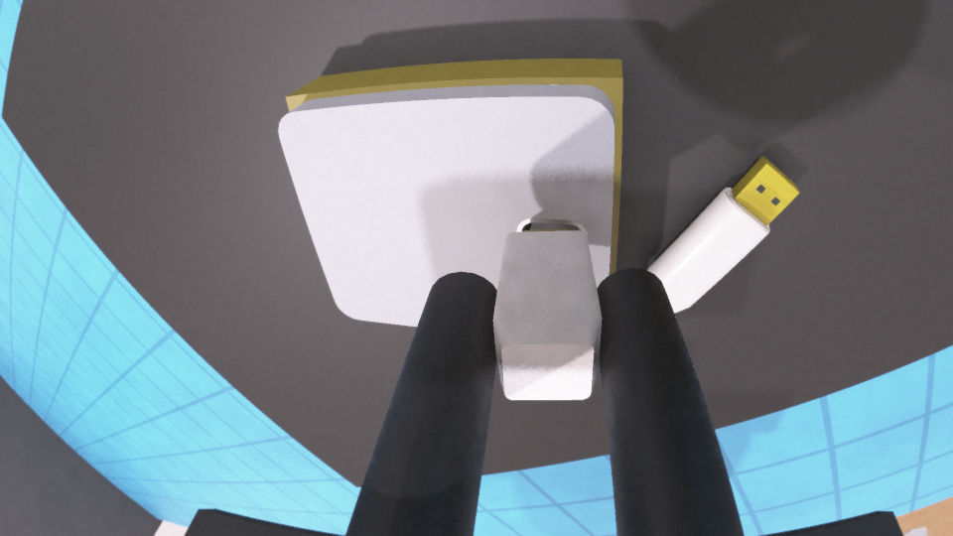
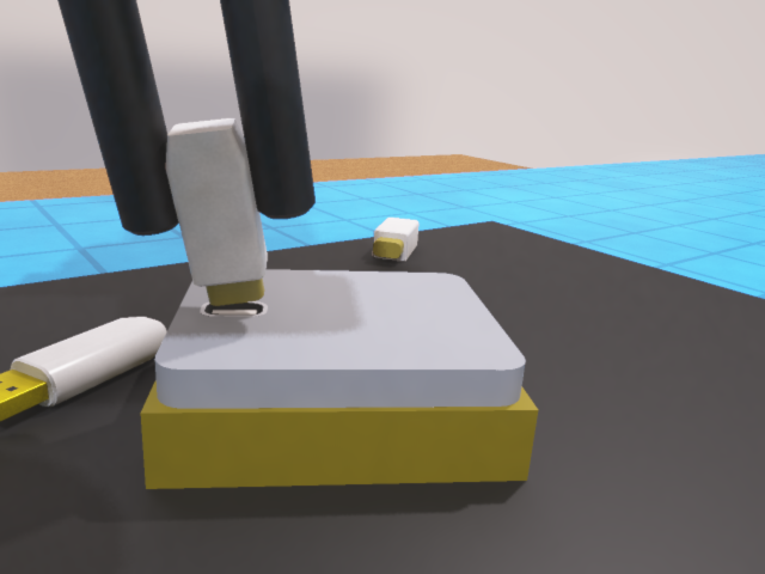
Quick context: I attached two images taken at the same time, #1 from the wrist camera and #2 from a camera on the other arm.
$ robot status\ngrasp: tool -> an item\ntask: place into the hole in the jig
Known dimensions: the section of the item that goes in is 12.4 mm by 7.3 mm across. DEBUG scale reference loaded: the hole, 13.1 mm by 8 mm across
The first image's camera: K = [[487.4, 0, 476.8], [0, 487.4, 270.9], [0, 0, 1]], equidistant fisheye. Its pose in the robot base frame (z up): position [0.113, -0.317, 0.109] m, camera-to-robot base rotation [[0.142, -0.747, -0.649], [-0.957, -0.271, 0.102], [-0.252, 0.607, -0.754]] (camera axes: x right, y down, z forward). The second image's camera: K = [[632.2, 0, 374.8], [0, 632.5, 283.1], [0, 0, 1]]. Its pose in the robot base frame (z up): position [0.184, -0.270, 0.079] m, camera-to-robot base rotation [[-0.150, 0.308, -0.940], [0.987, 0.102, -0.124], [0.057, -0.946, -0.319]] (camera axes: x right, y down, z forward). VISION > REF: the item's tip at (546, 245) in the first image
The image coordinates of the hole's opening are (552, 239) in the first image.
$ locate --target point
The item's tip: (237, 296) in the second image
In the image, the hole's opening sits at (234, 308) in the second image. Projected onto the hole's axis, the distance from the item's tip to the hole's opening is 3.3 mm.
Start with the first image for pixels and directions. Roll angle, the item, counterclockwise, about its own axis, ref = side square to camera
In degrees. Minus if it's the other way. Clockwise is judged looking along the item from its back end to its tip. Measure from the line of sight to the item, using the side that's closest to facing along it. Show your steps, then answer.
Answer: Across its tip, its midline runs from (516, 246) to (576, 244)
Square to the camera, that would run from (516, 246) to (576, 244)
So it's rolled about 0°
Answer: 0

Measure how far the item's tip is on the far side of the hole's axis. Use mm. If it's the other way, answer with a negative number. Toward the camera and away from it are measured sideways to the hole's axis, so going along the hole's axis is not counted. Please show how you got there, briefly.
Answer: The first image: tip at (546, 245), hole at (552, 239)
The second image: tip at (237, 296), hole at (234, 308)
Let g be the gap along the axis, d the offset away from the first image's camera, and s the offset to the right in the first image
s ≈ -0.9 mm
In the first image it looks 1.4 mm out along the axis: 0.57 g + 0.82 d + 0.01 s = 1.4
In the second image it looks 2.8 mm out along the axis: 0.93 g + 0.34 d + 0.11 s = 2.8
Solving: g = 3.3 mm, d = -0.6 mm
Answer: -0.6

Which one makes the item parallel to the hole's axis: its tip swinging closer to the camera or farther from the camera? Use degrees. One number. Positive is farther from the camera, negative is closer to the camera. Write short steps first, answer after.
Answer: If it were straight, the item would be seen about 36° from end-on
It's seen about 27° from end-on
Its back end leans 36 - 27 = 9° closer to the camera, so its tip points farther from the camera
Answer: -9

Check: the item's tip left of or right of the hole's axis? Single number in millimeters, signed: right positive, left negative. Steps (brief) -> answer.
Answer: Tip at (546, 245), hole at (552, 239)
Gap along the axis ≈ 3.3 mm
Pushed straight in, it lands at (548, 236)
Its miss has a component of 4.4 px left
Scale that way ≈ 4.74 px/mm
Offset = 4.4 / 4.74 = 0.9 mm
Answer: -0.9

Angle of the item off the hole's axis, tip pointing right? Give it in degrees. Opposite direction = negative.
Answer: -7
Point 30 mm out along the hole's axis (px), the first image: (527, 341)
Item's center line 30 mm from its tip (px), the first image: (547, 334)
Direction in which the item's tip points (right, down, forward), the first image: [0.11, -0.50, 0.86]
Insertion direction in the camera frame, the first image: [0.25, -0.61, 0.75]
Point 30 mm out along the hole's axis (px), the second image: (232, 179)
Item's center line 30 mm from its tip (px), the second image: (211, 169)
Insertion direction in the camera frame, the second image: [-0.06, 0.95, 0.32]
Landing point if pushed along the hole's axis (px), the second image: (237, 309)

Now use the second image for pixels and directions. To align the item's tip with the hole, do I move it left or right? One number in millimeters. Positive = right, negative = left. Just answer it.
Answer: -0.7

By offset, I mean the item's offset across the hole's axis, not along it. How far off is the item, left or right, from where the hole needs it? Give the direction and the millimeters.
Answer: 0.7 mm right
